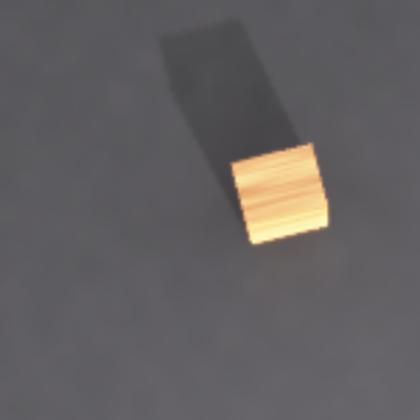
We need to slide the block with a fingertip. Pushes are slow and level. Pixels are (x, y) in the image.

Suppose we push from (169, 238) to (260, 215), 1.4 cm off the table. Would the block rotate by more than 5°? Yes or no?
Yes
